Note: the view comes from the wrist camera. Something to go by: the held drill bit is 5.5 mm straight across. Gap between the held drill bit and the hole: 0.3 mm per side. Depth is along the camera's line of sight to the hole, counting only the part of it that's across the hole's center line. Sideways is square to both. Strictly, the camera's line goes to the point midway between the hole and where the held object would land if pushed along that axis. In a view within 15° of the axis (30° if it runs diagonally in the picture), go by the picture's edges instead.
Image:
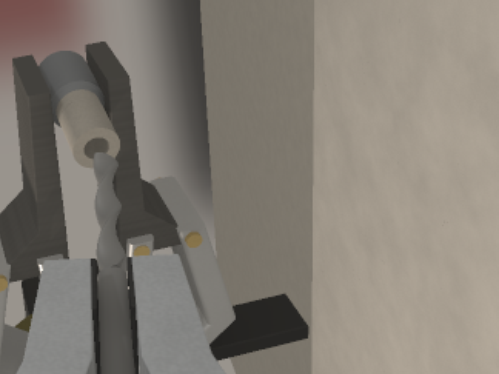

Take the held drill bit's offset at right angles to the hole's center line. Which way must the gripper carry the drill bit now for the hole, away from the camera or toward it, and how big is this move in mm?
Away from the camera, 3.2 mm.

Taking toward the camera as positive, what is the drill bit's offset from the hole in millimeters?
3.2 mm

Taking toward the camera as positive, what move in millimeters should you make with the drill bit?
-3.2 mm

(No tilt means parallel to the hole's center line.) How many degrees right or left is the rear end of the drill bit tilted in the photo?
13° left.

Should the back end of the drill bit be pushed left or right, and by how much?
Right, 13°

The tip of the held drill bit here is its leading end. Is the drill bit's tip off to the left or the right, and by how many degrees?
The right, 13°
